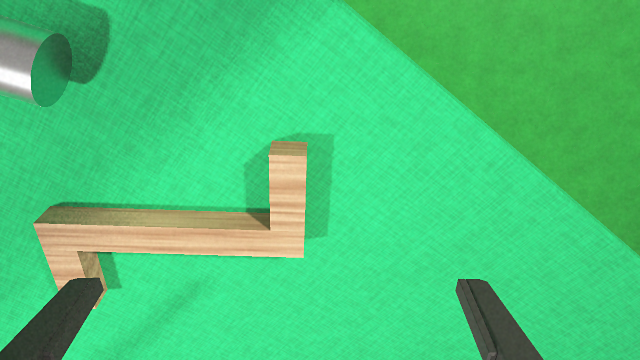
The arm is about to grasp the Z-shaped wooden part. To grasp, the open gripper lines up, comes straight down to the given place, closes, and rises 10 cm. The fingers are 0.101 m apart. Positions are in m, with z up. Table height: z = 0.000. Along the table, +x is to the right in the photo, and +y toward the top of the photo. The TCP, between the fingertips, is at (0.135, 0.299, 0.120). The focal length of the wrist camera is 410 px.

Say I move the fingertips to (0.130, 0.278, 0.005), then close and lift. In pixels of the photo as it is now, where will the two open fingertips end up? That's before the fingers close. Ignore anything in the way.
(198, 160) and (380, 161)

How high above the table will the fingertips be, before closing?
0.005 m

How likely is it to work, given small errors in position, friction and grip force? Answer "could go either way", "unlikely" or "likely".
likely

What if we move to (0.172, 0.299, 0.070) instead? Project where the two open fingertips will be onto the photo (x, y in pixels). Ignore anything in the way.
(256, 190) and (514, 191)

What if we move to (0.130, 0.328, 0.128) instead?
(29, 214) and (466, 216)

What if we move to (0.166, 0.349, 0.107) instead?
(198, 95) and (597, 99)

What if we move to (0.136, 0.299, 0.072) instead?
(162, 192) and (422, 194)
